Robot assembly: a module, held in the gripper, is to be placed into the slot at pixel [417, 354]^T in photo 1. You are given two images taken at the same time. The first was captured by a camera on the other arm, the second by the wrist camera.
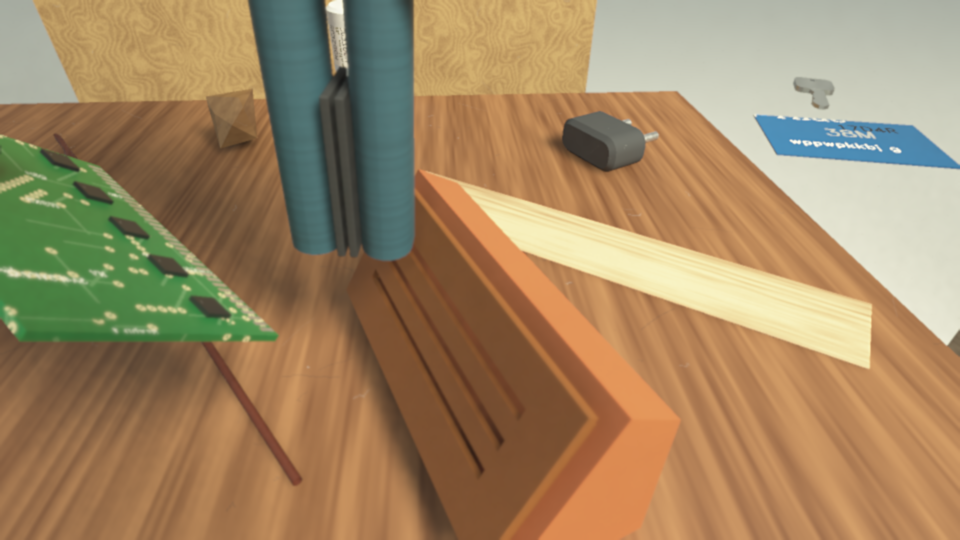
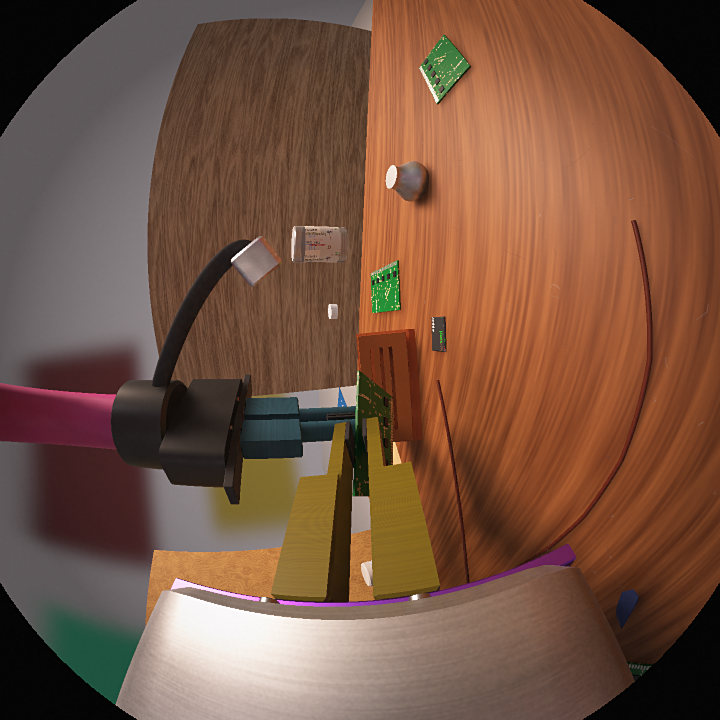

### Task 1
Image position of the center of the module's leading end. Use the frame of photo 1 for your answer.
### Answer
[179, 246]

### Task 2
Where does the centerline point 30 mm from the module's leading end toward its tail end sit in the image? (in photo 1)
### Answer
[39, 217]

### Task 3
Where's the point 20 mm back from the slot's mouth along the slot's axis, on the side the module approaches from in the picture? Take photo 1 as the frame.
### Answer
[340, 346]

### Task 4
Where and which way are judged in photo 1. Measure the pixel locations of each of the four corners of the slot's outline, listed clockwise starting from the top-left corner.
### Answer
[375, 269], [484, 469], [477, 479], [371, 277]

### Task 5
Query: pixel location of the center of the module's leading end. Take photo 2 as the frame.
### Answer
[392, 444]

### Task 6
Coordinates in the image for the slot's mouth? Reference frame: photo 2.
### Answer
[393, 388]

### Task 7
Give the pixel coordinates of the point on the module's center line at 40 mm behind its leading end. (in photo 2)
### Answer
[363, 433]

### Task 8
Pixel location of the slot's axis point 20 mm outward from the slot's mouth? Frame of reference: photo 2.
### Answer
[391, 392]

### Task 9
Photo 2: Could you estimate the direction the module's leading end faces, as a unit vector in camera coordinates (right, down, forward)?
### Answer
[0.50, 0.43, 0.75]

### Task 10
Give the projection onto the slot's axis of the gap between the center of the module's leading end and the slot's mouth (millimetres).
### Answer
50.5 mm

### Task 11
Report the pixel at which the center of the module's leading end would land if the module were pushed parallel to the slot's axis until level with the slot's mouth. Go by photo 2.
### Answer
[397, 425]

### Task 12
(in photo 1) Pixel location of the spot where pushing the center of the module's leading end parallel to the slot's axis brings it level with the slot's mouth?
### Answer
[375, 282]

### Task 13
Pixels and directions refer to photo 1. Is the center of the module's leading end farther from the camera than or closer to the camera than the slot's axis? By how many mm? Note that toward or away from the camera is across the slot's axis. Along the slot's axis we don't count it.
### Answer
Farther, 27.7 mm

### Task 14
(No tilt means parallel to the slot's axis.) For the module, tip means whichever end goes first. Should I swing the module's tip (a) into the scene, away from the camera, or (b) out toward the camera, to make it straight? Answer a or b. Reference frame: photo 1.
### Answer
b

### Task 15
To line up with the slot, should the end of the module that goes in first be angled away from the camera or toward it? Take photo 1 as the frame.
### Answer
toward

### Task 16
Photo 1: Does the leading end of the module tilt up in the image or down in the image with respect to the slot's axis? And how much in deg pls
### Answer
Up, 1.2 degrees

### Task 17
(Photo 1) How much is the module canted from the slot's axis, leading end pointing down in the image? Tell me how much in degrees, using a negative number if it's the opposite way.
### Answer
-1.2

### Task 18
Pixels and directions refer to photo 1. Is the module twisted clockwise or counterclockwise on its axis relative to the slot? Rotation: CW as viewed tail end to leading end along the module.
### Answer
Counterclockwise

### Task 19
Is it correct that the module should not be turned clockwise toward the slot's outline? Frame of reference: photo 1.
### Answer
No

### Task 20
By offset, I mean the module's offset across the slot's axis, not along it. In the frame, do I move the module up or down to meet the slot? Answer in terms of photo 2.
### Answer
up

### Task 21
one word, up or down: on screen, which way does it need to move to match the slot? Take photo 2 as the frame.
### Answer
up

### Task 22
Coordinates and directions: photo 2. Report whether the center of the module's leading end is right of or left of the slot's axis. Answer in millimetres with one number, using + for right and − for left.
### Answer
3.9

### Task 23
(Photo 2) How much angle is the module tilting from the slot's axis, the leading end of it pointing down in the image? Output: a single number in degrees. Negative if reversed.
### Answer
26.5

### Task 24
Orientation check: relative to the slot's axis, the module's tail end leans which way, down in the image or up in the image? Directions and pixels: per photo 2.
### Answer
Up
